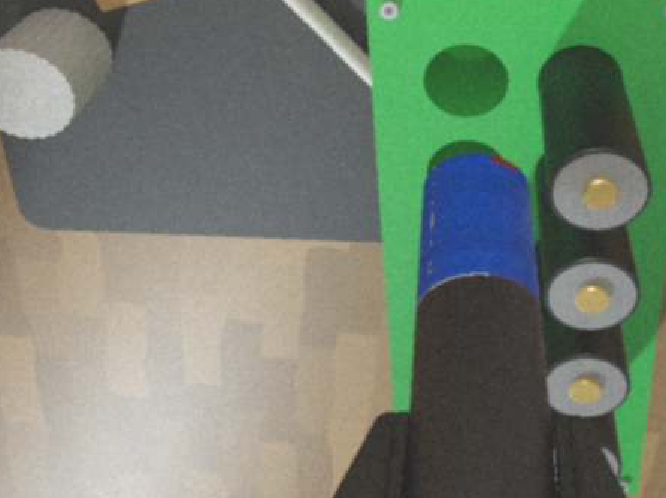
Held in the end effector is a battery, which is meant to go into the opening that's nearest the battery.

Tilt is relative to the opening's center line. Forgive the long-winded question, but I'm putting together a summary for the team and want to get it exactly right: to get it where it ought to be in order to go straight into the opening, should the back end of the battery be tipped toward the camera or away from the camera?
Toward
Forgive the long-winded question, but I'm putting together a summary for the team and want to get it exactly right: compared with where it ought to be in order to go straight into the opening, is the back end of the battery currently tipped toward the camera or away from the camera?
Away
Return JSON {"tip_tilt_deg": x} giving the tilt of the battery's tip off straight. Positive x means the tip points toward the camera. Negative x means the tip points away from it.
{"tip_tilt_deg": 6.4}
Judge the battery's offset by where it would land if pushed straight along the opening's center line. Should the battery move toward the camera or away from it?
away
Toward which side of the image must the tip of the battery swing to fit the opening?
Right
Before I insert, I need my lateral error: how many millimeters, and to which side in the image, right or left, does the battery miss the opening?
3.2 mm, right
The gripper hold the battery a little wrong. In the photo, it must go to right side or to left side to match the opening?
Left side
